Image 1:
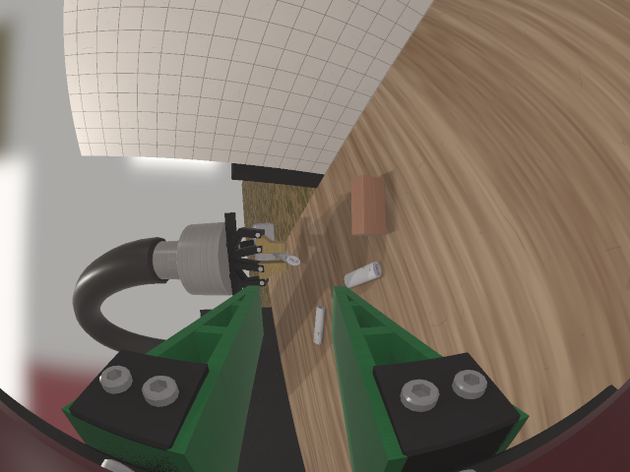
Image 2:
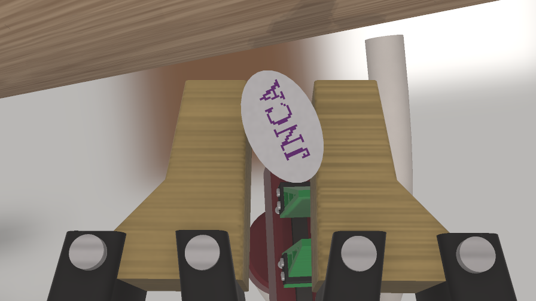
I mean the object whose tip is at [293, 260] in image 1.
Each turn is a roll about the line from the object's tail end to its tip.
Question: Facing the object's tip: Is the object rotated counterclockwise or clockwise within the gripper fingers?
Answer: Clockwise
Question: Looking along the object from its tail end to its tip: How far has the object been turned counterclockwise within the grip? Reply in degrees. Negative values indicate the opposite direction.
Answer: 24
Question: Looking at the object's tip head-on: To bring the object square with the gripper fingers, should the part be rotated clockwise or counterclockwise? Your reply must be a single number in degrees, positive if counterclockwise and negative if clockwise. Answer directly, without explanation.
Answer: 24
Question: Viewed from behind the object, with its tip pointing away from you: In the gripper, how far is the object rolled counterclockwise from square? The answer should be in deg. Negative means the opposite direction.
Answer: 24
